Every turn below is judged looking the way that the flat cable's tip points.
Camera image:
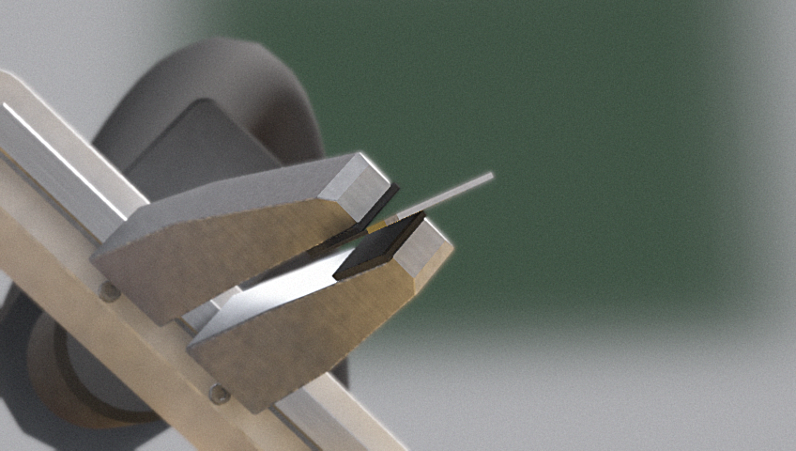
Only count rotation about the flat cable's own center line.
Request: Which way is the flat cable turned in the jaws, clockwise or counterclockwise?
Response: counterclockwise

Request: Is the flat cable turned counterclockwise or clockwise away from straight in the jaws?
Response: counterclockwise
